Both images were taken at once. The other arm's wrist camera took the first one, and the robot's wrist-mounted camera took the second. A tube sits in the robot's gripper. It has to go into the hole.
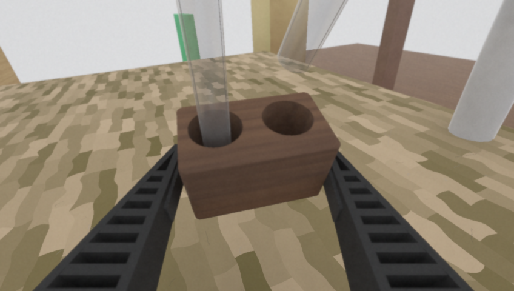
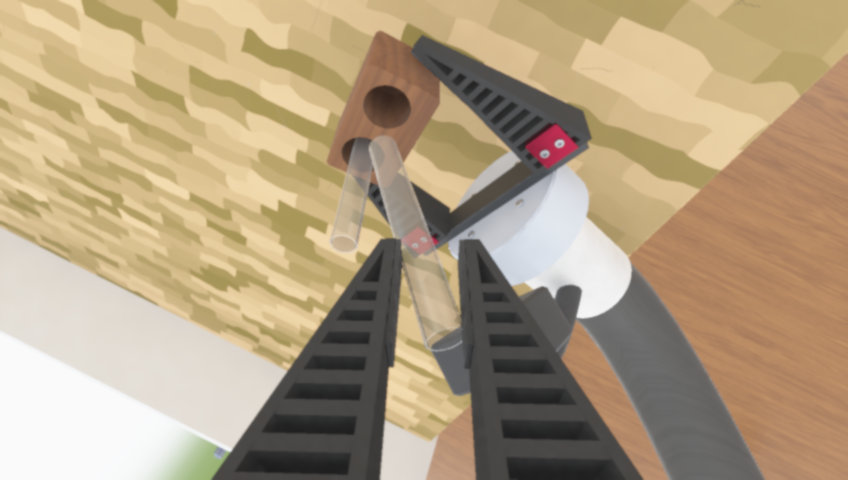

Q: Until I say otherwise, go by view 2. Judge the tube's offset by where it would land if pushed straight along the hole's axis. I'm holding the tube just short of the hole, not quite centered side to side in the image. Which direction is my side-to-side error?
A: Rightward.
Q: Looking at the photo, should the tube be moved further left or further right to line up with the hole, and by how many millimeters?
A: Further left, 1.0 mm
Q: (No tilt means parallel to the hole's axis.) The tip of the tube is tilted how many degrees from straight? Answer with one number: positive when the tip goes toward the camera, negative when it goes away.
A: -6°
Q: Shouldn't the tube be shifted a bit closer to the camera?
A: Yes
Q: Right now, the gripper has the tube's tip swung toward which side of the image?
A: Left
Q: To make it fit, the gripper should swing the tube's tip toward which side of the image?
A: Right
